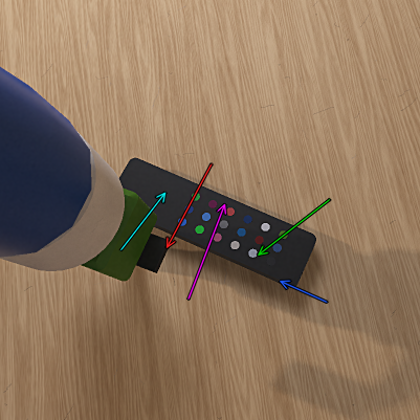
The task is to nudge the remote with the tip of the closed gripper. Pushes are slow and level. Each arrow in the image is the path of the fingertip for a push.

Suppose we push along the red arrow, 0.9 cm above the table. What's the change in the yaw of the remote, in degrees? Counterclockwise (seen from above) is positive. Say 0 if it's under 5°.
40

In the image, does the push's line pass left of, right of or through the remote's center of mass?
Left of it

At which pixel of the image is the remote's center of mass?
[212, 222]
